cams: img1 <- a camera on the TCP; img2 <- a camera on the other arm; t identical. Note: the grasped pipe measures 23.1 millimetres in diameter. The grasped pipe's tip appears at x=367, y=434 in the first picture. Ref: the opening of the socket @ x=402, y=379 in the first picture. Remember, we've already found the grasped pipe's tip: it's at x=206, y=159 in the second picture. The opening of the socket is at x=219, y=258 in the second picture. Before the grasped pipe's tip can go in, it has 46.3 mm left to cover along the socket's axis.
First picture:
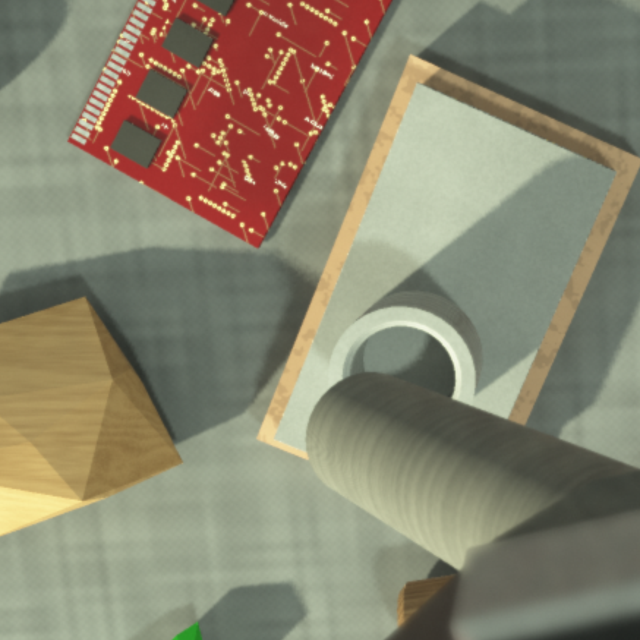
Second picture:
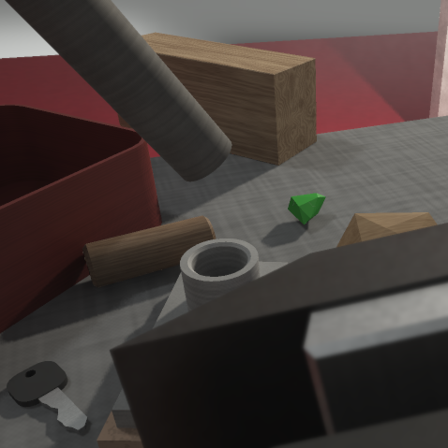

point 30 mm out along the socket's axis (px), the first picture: x=381, y=412
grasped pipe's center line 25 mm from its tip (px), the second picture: x=161, y=110
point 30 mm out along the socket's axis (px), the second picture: x=211, y=196
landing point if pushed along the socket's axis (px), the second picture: x=219, y=258
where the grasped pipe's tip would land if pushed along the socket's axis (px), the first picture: x=402, y=378
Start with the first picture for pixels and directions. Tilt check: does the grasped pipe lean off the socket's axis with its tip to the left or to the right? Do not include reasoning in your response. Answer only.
left
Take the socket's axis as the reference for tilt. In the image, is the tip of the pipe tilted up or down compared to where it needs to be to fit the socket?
down
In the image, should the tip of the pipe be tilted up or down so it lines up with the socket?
up
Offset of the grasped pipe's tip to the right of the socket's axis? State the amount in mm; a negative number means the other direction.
0.0
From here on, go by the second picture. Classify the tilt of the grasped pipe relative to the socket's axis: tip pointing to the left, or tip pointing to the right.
right
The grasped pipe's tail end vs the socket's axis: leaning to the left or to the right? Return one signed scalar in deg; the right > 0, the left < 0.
-32
